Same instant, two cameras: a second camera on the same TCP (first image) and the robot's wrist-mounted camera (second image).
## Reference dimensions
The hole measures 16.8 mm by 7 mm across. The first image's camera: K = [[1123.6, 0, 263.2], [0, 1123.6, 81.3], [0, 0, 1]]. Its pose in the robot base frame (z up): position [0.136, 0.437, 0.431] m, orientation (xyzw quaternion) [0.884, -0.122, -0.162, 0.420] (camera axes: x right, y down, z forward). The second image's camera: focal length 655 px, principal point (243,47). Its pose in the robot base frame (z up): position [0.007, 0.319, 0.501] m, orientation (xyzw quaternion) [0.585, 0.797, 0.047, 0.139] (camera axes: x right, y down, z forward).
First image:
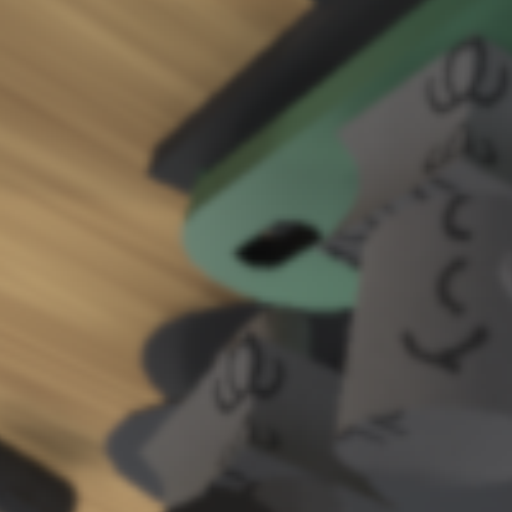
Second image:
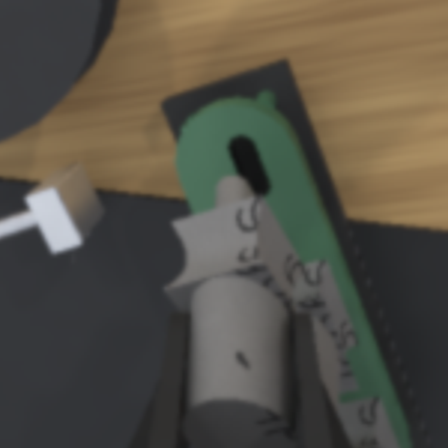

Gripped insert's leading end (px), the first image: (260,344)
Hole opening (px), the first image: (276,245)
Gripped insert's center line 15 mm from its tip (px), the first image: (259,441)
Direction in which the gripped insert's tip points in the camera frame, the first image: [0.00, -0.55, 0.83]
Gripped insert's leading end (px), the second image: (241,200)
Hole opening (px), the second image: (249,167)
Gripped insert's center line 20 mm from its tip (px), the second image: (241,278)
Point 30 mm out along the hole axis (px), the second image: (225,230)
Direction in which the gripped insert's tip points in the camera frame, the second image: [0.00, -0.55, 0.83]
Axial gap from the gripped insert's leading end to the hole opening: 14.9 mm
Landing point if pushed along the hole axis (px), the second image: (252,171)
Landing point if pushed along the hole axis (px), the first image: (280,241)
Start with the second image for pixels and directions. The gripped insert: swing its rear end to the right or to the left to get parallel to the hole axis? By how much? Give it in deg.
14.9° left
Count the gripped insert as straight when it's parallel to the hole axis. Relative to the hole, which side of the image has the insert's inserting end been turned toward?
Left
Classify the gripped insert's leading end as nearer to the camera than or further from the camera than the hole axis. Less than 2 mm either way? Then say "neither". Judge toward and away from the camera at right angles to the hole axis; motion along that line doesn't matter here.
neither
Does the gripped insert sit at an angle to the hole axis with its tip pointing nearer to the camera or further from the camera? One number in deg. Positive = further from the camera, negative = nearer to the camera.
-16.1
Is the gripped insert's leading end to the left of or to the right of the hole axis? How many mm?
1.0 mm right
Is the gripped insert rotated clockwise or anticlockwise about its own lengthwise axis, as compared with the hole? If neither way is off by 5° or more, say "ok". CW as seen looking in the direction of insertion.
ok
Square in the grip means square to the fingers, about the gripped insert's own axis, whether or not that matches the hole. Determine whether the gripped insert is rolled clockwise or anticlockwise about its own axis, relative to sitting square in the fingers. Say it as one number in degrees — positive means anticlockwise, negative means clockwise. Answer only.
23.6
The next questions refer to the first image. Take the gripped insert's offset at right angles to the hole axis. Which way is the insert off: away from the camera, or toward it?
toward
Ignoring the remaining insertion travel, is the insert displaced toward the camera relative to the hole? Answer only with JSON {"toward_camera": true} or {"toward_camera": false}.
{"toward_camera": true}
